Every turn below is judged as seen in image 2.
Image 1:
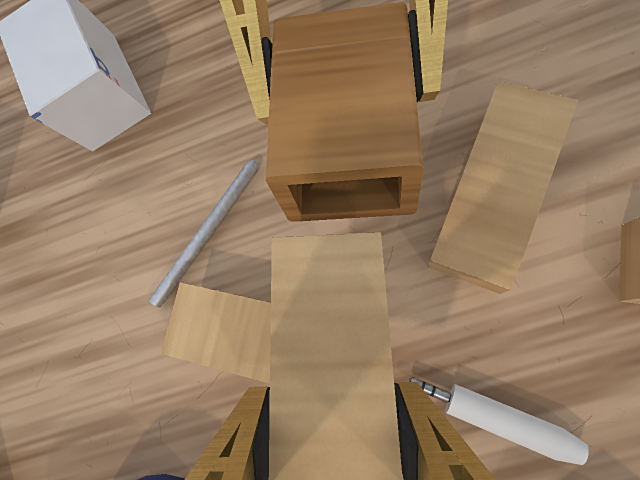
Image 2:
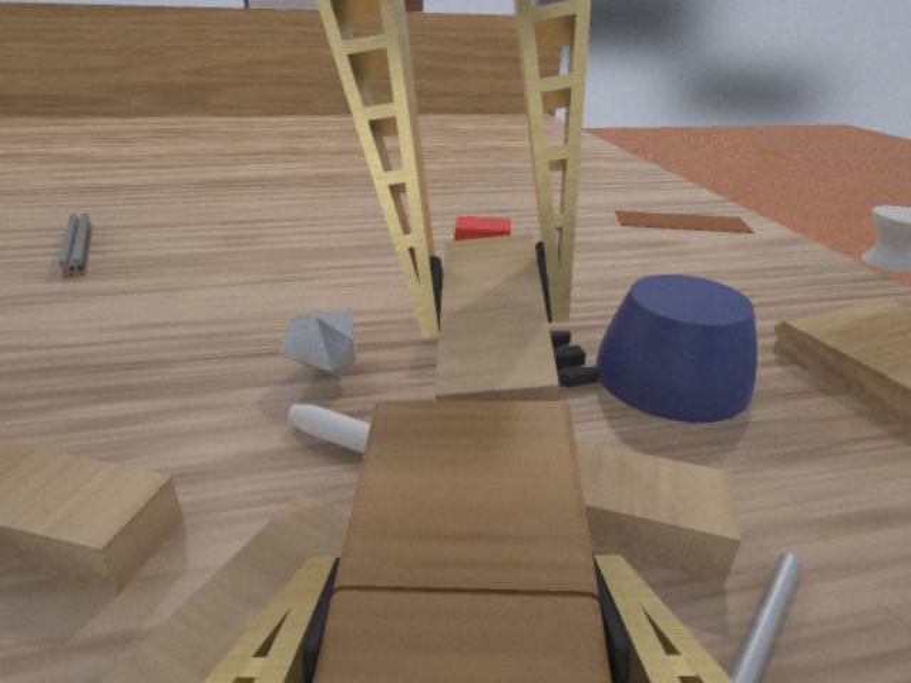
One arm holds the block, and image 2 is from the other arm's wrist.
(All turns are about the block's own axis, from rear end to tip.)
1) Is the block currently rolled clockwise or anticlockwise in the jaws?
clockwise
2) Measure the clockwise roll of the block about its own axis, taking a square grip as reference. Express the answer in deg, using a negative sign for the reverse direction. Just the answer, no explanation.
2
